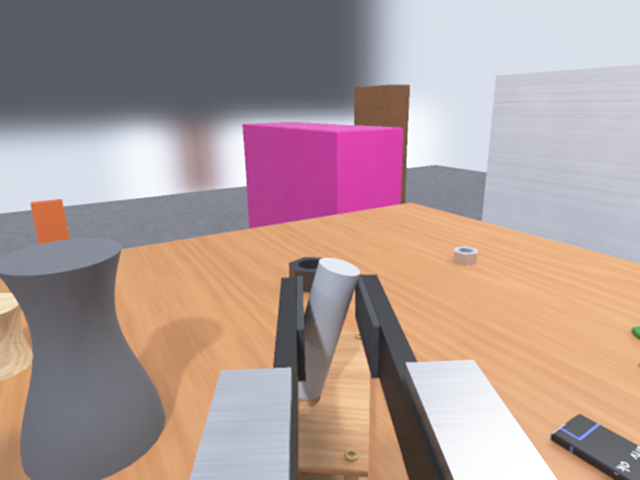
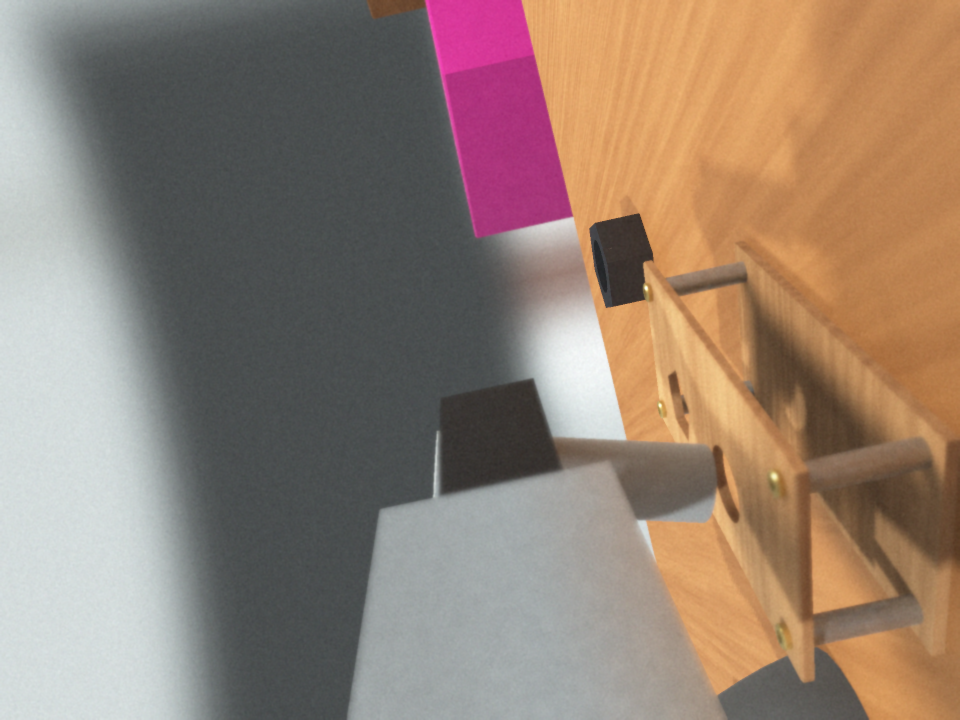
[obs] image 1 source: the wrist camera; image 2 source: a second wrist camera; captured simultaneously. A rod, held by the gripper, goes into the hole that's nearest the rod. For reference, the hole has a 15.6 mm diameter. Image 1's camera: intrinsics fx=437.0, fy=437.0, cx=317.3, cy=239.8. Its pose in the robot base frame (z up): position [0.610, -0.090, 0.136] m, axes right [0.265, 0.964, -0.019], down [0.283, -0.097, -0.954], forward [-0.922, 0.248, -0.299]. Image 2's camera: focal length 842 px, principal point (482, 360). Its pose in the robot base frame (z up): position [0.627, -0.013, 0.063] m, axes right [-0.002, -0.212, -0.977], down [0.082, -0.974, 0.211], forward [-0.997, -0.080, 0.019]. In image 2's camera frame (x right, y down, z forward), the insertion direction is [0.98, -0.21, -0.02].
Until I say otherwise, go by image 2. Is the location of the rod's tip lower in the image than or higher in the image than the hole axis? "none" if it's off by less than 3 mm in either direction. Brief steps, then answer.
Tip at (703, 483), hole at (725, 483)
Gap along the axis ≈ 4.3 mm
Pushed straight in, it lands at (724, 478)
Its miss has a component of 5.3 px up in the image
Scale that way ≈ 5.21 px/mm
Offset = 5.3 / 5.21 = 1.0 mm
Answer: none
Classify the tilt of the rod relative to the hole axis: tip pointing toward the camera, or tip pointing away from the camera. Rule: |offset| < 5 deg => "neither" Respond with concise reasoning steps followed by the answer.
If it were straight, the rod would be seen about 79° from end-on
It's seen about 71° from end-on
Its rear end leans 79 - 71 = 8° toward the camera, so its tip points away from the camera
Answer: Away
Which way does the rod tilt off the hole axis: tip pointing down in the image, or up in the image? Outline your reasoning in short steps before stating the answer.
Tip at (703, 483)
50 mm back along its center line: (448, 471)
If it were straight, that would be at (454, 536)
The difference has a component of 62.7 px up in the image
At about 5.2 px/mm, that's 62.7 / 5.2 = 12.1 mm
Its rear end leans asin(12.1 / 50) = 14° that way, so its tip points down in the image
Answer: Down
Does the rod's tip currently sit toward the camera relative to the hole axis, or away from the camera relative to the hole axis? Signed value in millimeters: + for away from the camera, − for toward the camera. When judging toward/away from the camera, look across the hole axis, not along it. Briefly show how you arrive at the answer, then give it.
Image 2: tip at (703, 483), hole at (725, 483)
Image 1: tip at (303, 386), hole at (301, 395)
Let g be the gap along the axis, d the offset away from image 2's camera, and s the offset downward in image 2
s ≈ -1.0 mm
In image 2 it looks 4.1 mm out along the axis: 0.98 g + 0.22 d = 4.1
In image 1 it looks 1.0 mm across the axis (right is positive): -0.47 d - 0.88 s = 1.0
Solving: g = 4.2 mm, d = -0.3 mm
Answer: -0.3
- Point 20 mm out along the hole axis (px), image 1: (299, 351)
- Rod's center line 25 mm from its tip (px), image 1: (320, 331)
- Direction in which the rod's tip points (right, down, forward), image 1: [-0.26, 0.92, 0.28]
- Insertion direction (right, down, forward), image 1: [0.02, 0.95, 0.30]
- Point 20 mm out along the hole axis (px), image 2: (625, 505)
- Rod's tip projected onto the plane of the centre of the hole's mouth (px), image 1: (303, 395)
